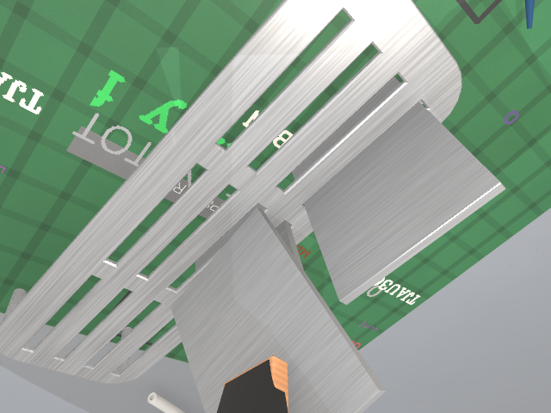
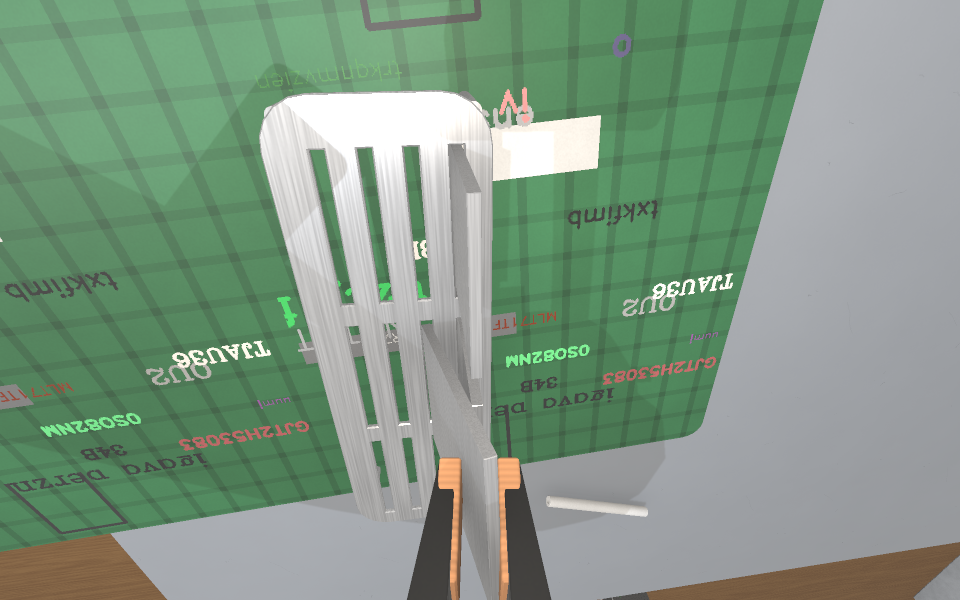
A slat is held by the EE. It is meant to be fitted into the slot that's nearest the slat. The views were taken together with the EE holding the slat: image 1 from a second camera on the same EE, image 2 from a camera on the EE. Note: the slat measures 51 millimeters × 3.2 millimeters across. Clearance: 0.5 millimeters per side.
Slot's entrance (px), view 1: x=214, y=251
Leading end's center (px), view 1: x=215, y=260
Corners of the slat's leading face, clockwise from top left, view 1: x=256, y=207, x=263, y=210, x=177, y=308, x=170, y=307
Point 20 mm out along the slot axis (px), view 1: x=218, y=293
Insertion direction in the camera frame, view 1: [-0.17, -0.62, 0.76]
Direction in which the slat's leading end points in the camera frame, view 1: [-0.42, -0.58, 0.70]
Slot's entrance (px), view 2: x=431, y=375
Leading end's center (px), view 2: x=431, y=383
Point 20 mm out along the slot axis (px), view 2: x=433, y=413
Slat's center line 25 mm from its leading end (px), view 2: x=447, y=422
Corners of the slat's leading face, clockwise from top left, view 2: x=421, y=324, x=429, y=323, x=441, y=435, x=433, y=437
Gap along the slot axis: 4.7 mm
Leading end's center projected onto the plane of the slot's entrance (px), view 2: x=431, y=375
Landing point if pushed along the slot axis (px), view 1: x=214, y=251

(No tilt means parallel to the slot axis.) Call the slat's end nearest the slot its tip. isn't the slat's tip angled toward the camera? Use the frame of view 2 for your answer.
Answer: no

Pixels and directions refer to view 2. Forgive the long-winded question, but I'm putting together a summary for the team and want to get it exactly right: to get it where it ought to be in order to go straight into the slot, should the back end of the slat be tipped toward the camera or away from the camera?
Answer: Away

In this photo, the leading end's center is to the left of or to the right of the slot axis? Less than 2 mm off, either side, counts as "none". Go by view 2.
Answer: none

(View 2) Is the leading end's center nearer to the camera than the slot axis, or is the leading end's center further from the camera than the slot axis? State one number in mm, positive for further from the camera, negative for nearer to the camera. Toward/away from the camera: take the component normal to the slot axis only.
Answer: 0.0
